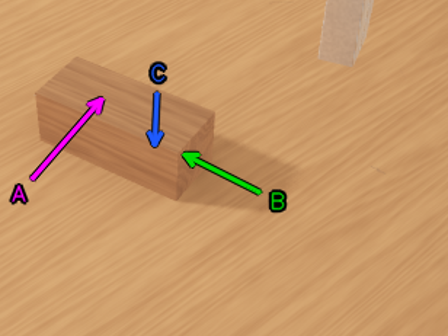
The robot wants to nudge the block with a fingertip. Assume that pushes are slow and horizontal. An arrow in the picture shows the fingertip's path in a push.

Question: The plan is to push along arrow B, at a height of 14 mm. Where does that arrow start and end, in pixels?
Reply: From [259, 192] to [184, 154]

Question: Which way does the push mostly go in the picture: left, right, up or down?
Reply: left

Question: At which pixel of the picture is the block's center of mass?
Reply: [124, 126]

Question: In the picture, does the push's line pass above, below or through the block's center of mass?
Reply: Through it

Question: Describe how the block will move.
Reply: It slides along with almost no turn.
